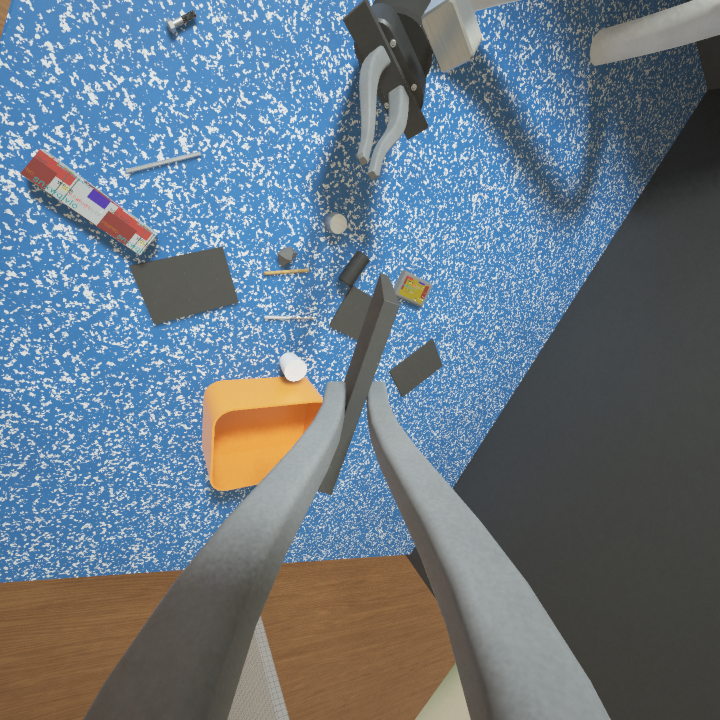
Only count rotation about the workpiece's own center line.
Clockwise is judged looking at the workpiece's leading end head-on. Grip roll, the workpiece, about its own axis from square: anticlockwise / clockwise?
anticlockwise
